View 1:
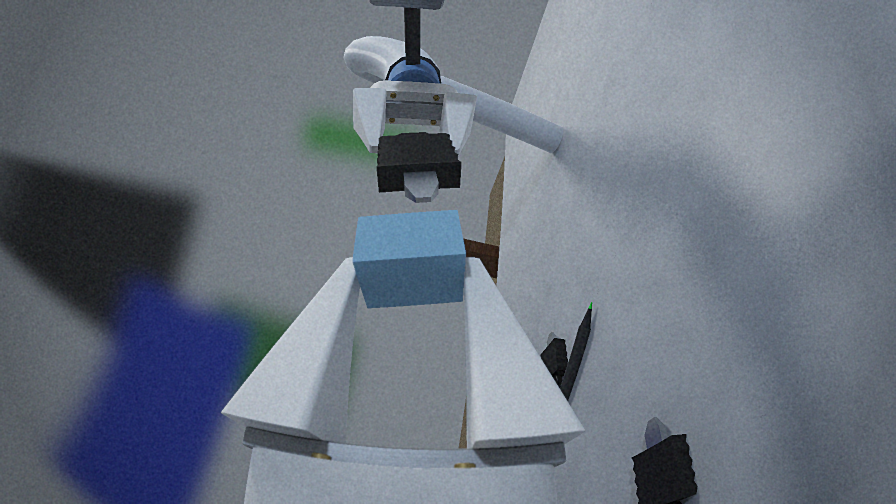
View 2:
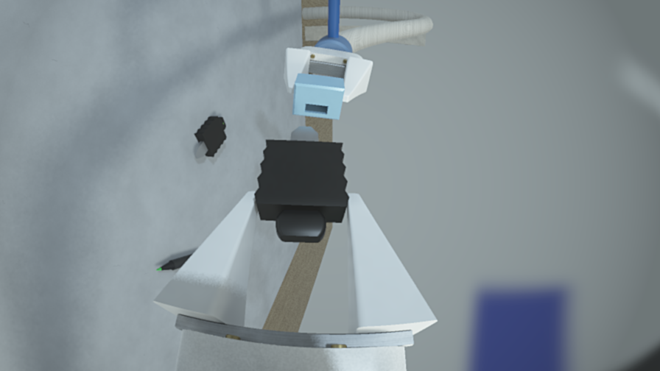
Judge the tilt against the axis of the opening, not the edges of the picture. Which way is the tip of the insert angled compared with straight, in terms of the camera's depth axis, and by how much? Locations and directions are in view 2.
Toward the camera, 5°
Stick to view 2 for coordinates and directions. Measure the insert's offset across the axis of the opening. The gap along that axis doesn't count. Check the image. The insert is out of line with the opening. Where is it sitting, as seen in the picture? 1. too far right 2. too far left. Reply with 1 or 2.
2
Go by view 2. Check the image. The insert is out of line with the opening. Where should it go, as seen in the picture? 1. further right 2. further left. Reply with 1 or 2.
1
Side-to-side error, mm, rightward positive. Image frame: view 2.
-6.3 mm
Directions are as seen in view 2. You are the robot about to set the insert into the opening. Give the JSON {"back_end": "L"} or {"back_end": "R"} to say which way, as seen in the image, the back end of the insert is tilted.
{"back_end": "R"}
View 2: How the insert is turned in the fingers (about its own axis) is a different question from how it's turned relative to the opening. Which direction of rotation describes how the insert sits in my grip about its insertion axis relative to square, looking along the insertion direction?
Clockwise
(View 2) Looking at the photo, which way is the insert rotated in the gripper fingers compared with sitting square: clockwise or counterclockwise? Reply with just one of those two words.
clockwise
